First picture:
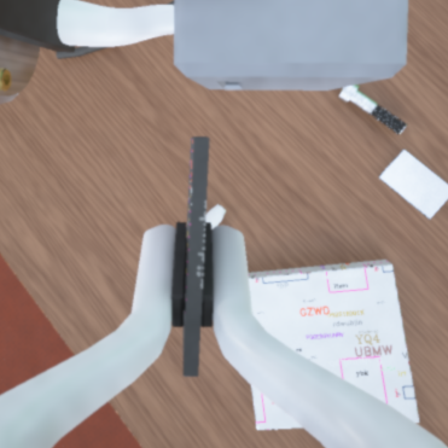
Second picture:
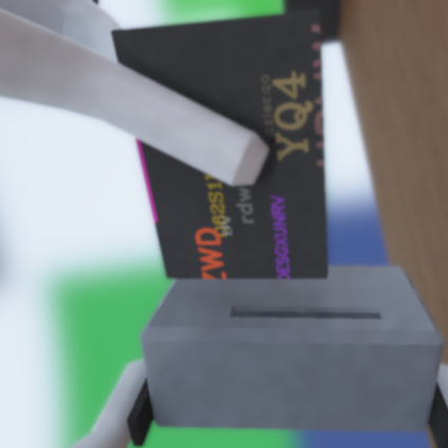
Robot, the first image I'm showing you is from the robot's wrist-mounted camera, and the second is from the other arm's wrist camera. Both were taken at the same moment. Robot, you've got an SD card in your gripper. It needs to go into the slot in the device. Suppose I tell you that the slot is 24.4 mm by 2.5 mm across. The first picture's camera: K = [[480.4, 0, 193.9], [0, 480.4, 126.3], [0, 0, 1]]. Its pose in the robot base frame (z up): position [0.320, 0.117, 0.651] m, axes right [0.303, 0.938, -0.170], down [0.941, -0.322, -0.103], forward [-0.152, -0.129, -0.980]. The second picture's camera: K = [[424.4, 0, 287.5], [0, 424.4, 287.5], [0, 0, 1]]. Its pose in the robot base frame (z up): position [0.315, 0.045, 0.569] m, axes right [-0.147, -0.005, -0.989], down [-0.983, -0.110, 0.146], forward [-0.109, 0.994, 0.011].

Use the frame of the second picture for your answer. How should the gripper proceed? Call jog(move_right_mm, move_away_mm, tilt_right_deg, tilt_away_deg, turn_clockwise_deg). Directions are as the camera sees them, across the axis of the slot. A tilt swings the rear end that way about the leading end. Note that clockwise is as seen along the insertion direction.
jog(9.6, 4.4, 4, 2, -7)
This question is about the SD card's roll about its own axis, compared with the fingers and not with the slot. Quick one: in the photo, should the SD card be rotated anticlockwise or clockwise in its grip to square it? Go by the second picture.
It should be rotated anticlockwise in its grip.
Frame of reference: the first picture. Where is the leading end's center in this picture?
[198, 137]
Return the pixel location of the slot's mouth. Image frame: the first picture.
[231, 85]
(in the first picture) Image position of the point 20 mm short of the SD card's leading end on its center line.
[192, 263]
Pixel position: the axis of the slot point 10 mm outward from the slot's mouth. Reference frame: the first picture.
[230, 141]
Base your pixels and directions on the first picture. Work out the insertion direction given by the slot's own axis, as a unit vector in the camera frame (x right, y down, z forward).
[0.01, -1.00, -0.04]
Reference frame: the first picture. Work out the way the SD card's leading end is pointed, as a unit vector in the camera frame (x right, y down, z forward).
[0.05, -1.00, 0.03]
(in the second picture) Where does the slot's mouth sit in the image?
[307, 312]
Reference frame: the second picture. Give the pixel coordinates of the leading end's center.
[246, 276]
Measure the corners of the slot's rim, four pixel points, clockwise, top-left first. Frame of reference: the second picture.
[235, 307], [380, 309], [383, 317], [233, 315]
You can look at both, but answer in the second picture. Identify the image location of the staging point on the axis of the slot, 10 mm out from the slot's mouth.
[309, 256]
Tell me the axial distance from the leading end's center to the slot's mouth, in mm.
8.7 mm
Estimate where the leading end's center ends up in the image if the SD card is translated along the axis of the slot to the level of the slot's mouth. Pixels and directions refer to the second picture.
[248, 326]
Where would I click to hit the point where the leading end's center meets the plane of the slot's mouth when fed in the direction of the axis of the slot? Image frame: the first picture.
[199, 82]
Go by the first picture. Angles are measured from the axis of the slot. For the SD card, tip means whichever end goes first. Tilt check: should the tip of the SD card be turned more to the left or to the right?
left
